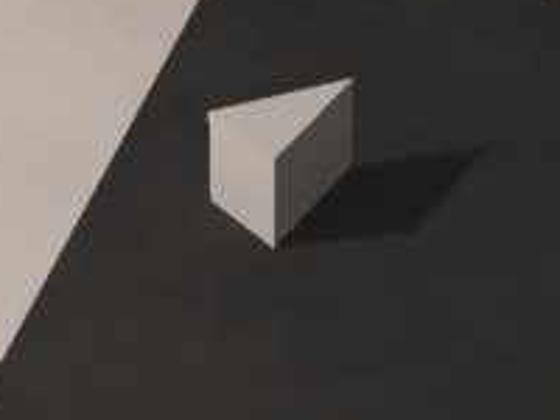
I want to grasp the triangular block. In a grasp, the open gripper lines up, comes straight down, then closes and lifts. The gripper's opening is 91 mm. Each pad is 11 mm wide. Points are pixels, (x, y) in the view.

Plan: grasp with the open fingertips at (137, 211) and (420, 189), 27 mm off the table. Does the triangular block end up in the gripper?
No
